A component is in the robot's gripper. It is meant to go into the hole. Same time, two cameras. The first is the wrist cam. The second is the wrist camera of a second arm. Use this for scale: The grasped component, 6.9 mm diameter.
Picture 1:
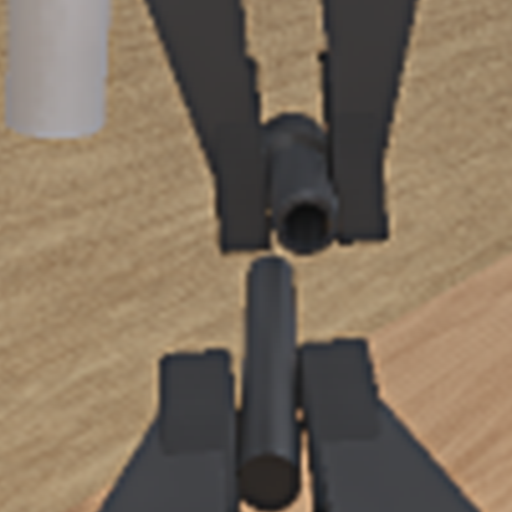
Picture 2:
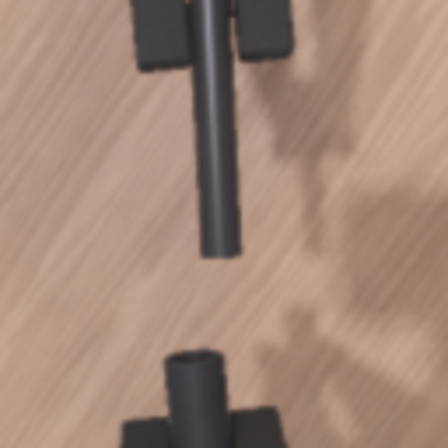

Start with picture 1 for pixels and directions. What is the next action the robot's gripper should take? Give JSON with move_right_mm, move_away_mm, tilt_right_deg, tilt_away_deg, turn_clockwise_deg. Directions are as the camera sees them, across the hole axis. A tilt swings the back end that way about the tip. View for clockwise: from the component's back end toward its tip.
{"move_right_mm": 6.2, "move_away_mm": -1.0, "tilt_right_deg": 2, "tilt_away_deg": 0, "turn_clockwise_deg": 0}
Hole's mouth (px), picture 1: (306, 225)
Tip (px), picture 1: (270, 276)
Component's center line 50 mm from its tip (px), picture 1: (269, 456)
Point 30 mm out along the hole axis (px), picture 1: (321, 304)
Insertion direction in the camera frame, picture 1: [0.00, -0.26, 0.97]
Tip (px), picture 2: (221, 256)
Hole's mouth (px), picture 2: (193, 356)
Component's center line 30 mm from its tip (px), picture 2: (212, 67)
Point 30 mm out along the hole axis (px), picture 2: (175, 171)
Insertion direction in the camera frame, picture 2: [0.10, 0.98, 0.15]
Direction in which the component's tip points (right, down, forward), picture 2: [0.05, 0.99, 0.14]
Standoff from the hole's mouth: 16 mm
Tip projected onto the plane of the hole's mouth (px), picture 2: (230, 350)
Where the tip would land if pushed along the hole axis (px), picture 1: (266, 237)
